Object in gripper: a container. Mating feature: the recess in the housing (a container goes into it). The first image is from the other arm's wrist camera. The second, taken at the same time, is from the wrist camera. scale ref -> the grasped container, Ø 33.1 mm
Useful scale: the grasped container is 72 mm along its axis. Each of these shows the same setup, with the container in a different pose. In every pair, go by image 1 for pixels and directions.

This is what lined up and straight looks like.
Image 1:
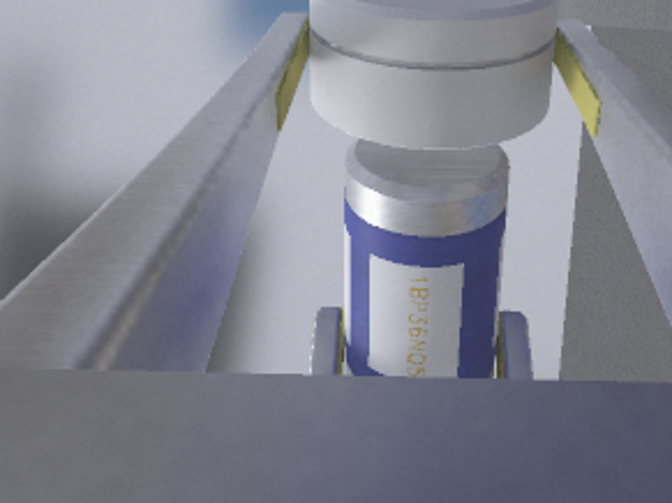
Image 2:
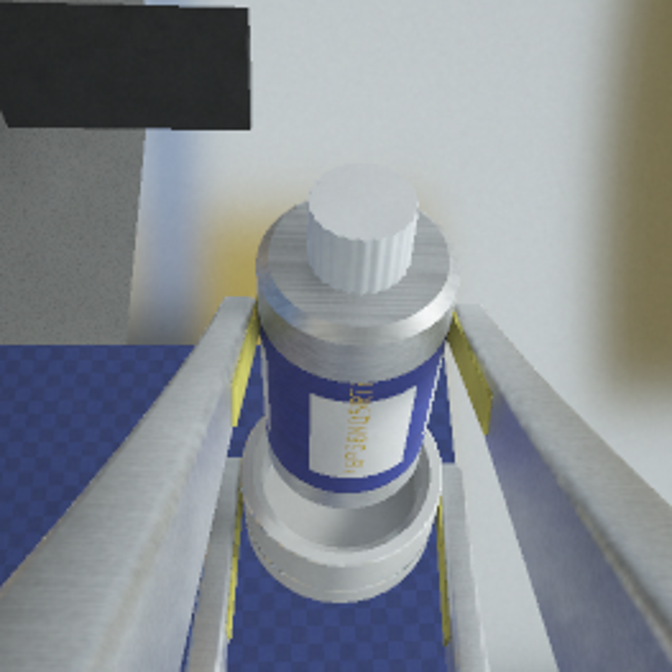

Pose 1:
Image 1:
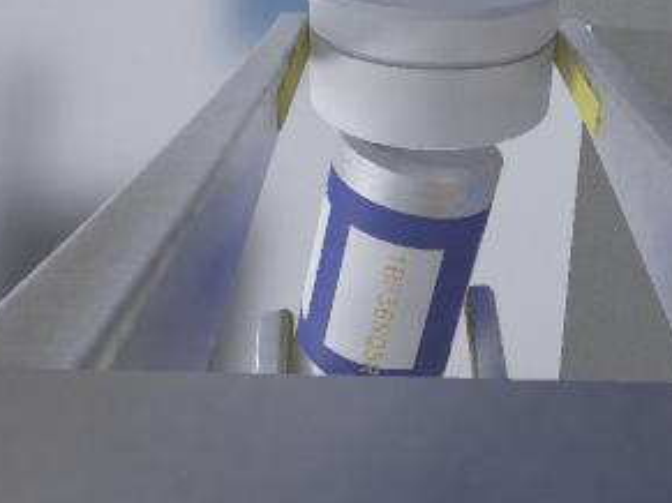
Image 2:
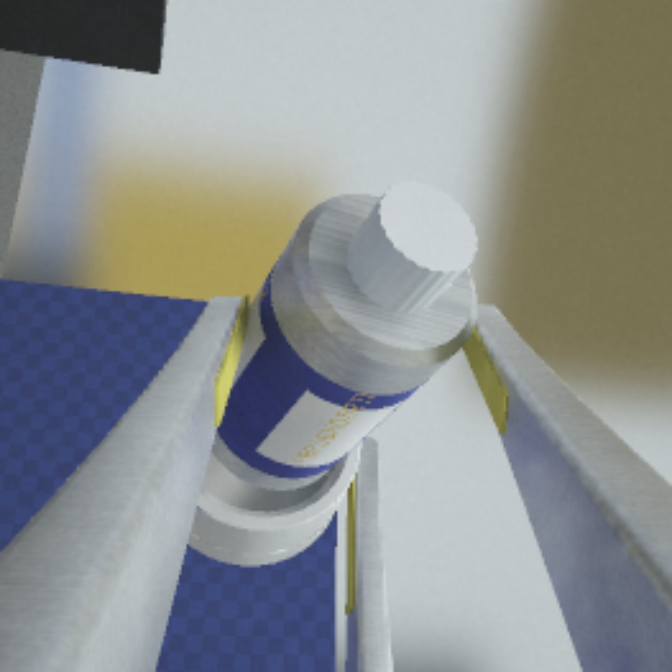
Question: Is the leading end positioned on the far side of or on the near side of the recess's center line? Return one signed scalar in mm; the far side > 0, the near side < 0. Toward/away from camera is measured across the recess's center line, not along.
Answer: -1.0

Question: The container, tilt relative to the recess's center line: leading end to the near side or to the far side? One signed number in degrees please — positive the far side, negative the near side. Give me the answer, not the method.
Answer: 3

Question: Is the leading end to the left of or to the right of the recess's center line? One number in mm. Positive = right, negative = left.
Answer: -0.8

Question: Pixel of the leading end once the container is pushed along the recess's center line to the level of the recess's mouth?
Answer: x=425, y=97

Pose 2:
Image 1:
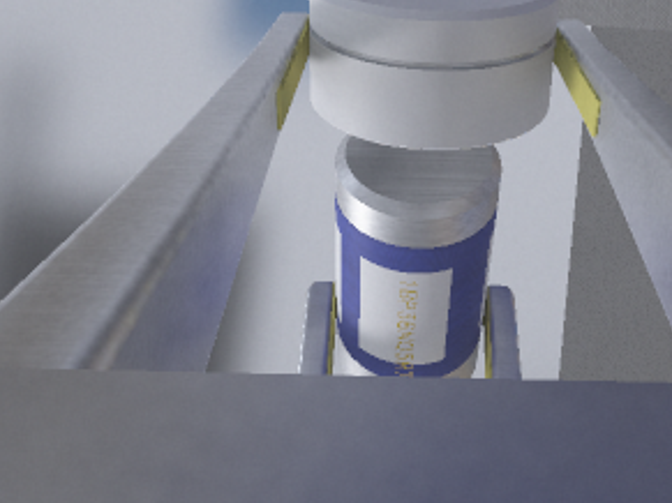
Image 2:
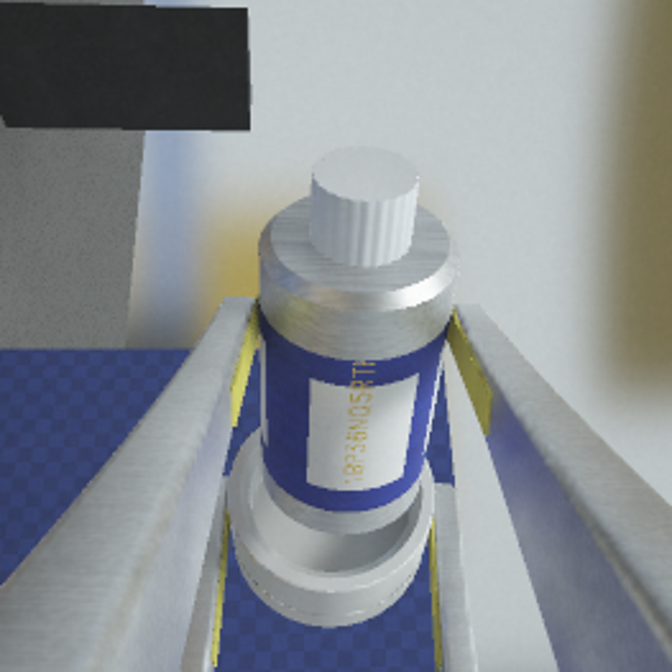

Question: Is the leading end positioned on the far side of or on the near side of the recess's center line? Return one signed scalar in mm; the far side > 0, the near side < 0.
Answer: -2.1

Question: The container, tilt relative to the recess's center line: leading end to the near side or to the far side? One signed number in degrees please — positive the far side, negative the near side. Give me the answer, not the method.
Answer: -11

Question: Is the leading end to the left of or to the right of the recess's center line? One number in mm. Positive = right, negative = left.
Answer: -1.7

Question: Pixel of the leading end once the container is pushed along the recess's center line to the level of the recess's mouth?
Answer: x=420, y=99

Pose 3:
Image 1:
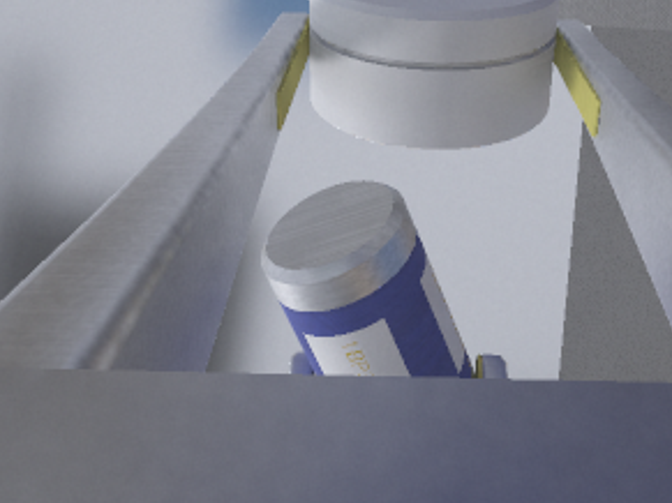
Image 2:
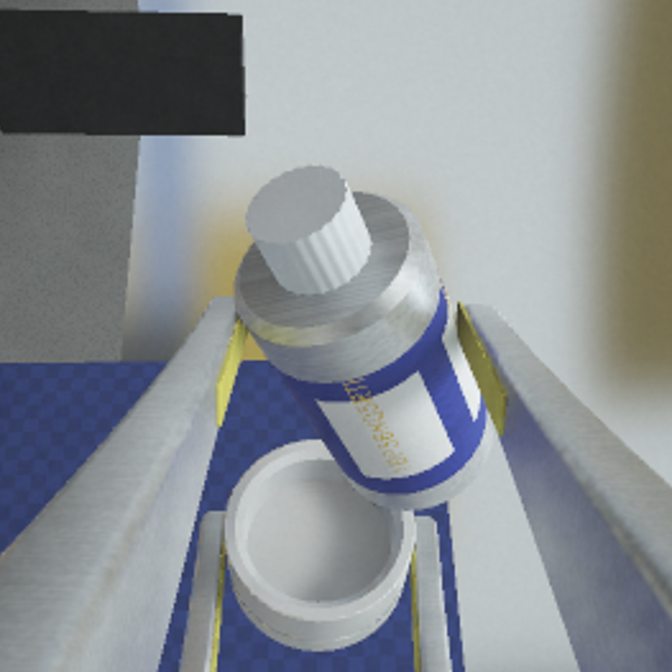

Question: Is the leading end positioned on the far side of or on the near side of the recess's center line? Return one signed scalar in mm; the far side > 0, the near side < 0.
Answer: 5.3

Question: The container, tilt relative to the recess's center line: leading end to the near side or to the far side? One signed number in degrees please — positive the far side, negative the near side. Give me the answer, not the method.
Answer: -1

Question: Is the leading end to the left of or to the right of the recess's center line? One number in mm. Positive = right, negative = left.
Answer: -20.1

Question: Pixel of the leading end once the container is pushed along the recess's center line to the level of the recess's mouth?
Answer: x=328, y=83

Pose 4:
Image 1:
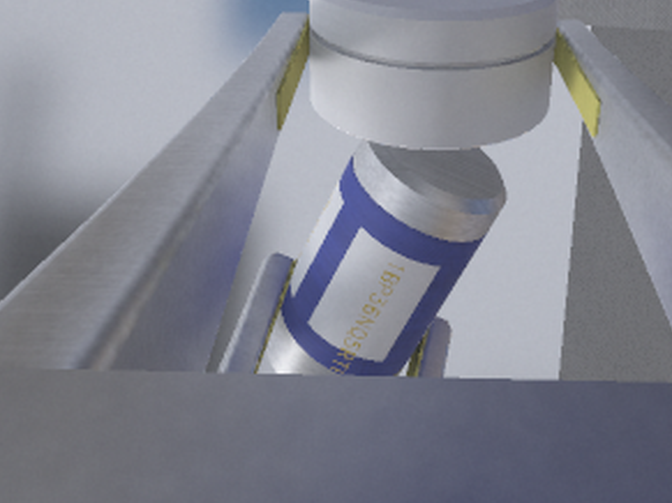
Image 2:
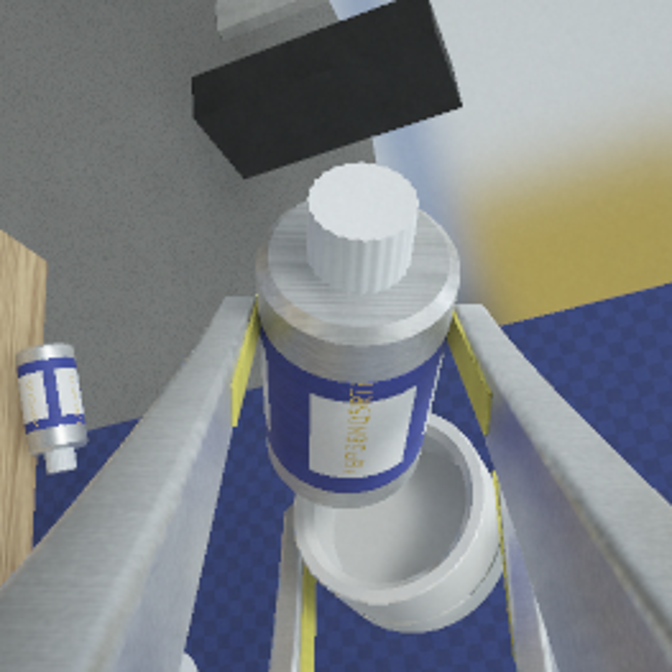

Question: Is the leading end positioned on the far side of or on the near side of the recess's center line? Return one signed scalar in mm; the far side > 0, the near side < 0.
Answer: 7.2

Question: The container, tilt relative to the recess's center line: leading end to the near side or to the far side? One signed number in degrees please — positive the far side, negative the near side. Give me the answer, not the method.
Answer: 0

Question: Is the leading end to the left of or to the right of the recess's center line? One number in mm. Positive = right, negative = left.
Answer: 3.0

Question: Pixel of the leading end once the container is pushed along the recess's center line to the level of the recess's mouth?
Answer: x=445, y=82

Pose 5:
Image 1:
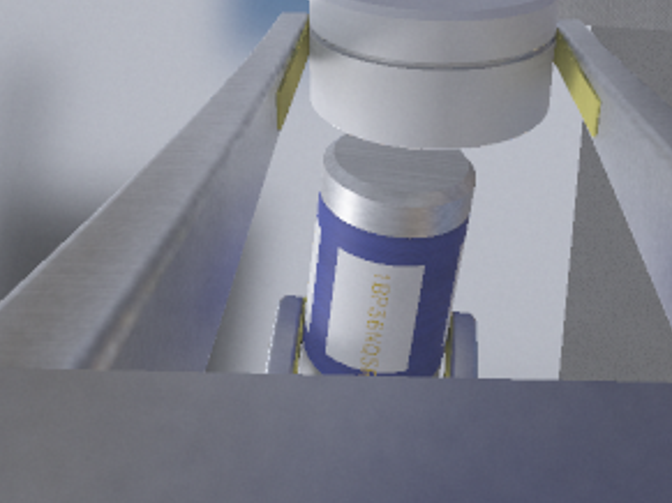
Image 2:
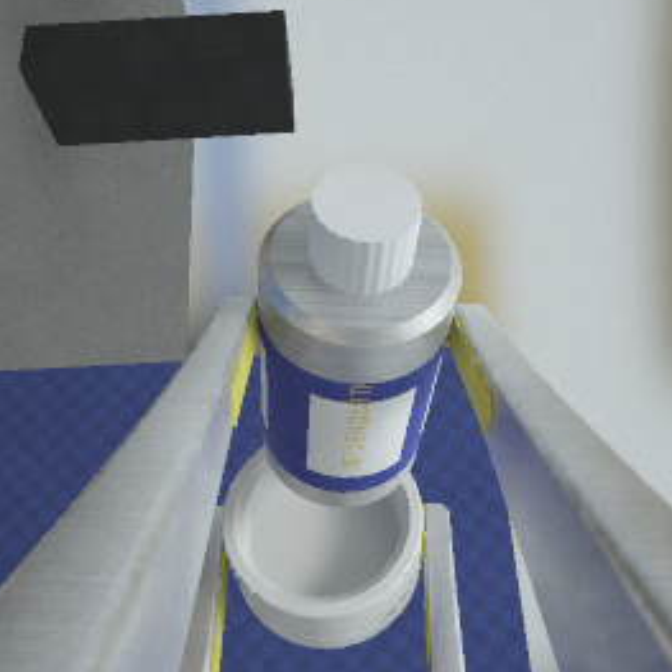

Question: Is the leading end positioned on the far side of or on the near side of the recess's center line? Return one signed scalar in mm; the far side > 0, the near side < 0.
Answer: 8.9

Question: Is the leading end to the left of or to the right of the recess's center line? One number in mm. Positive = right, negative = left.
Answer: -5.3

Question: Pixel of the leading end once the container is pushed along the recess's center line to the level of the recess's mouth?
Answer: x=403, y=77
